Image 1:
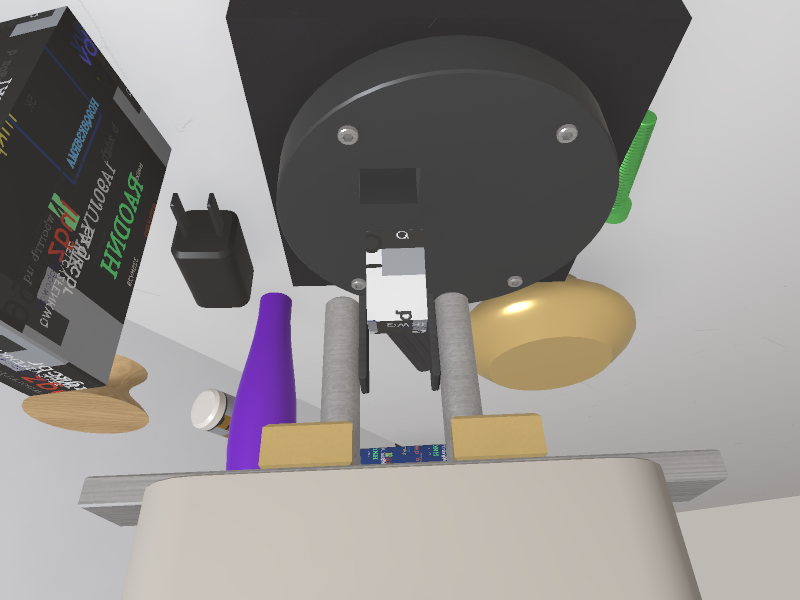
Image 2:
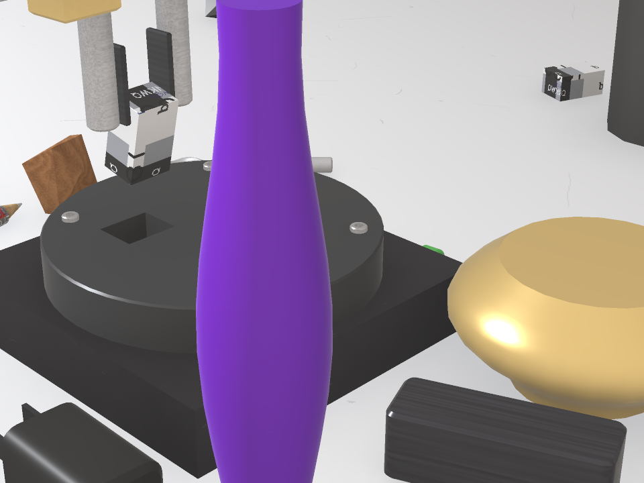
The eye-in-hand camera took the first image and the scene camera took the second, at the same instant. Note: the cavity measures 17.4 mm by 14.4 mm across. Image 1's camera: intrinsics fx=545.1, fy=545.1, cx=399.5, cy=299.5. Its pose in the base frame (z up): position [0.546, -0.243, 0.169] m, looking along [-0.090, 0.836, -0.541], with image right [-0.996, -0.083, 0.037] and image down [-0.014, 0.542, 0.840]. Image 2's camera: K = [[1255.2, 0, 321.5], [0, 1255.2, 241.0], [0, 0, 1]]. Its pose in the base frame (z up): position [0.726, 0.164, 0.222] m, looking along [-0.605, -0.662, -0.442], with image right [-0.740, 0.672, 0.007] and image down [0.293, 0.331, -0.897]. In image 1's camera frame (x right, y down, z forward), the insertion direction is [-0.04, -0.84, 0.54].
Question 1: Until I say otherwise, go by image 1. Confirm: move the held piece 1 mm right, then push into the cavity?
No. That move goes the wrong way. Tilt the held piece's rear end 14° towards the camera, pivoting on its tip. Twist it 2° clockwise, as seen from its rear end. Shift the held piece 1 mm left. Then slide it straight in.
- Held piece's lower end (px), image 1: [394, 239]
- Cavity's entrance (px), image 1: [389, 186]
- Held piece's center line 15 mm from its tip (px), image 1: [396, 291]
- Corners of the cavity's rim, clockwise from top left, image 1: [358, 168], [420, 168], [417, 203], [360, 204]
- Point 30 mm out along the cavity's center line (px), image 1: [392, 270]
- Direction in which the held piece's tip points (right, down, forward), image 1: [-0.03, -0.95, 0.32]
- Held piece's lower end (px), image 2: [137, 168]
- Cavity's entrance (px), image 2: [137, 227]
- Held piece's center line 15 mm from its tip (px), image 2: [142, 125]
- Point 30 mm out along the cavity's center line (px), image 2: [131, 135]
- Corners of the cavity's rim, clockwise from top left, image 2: [100, 229], [145, 212], [174, 226], [129, 244]
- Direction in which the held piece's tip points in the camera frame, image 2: [-0.18, 0.80, 0.58]
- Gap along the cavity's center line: 19 mm
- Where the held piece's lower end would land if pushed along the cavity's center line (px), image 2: [140, 227]
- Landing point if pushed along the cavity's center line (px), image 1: [392, 187]
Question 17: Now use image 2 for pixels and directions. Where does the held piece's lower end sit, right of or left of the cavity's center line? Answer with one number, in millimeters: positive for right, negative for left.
1
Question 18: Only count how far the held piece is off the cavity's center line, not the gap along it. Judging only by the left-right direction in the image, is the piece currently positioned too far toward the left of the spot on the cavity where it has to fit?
No
